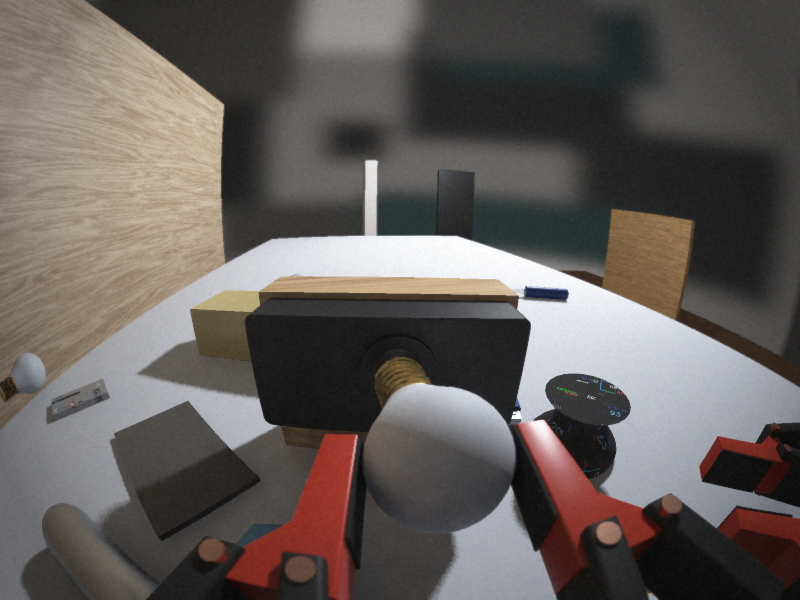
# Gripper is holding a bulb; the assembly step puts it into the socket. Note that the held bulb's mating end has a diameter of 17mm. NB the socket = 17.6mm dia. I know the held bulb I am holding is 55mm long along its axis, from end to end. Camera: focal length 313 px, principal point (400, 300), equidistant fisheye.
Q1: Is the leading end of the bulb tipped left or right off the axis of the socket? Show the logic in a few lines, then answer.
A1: Leading end at (398, 378)
50 mm back along its center line: (459, 498)
If it were straight, that would be at (401, 505)
The difference has a component of 58.5 px right
At about 4.98 px/mm, that's 58.5 / 4.98 = 11.7 mm
Its tail end leans asin(11.7 / 50) = 14° that way, so its leading end points left
=> Left

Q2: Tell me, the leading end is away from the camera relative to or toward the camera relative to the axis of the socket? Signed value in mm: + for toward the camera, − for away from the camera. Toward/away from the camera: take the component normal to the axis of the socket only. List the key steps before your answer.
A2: Leading end at (398, 378), socket at (398, 371)
Gap along the axis ≈ 6.3 mm
Pushed straight in, it lands at (398, 368)
Its miss has a component of 2.9 px toward the camera
Scale that way ≈ 2.48 px/mm
Offset = 2.9 / 2.48 = 1.2 mm
=> +1.2
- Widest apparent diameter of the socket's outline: 51 px
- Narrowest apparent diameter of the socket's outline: 43 px
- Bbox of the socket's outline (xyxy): [373, 349, 423, 392]
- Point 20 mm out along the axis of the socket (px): (399, 405)
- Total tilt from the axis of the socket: 14°
